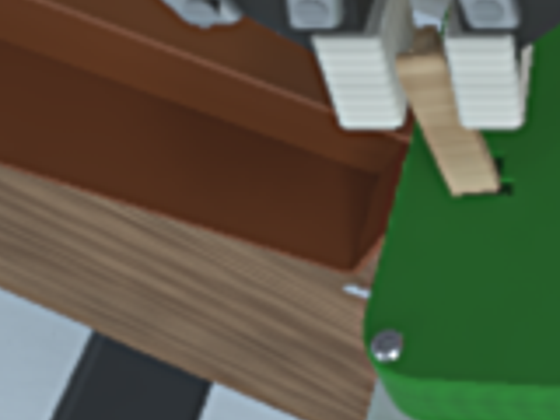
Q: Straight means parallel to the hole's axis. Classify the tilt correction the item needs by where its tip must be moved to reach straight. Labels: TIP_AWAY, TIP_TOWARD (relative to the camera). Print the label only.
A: TIP_AWAY
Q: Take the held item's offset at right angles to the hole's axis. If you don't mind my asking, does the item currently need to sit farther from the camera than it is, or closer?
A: farther
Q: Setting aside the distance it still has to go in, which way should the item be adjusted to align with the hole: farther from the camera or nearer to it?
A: Farther
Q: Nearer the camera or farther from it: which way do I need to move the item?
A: Farther from it.
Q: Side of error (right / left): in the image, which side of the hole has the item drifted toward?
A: Left
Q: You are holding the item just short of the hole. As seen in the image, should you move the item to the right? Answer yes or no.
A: Yes
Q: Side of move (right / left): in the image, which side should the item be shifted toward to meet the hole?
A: Right
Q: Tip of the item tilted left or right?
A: Right
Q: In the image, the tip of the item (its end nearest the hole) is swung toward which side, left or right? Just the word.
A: right
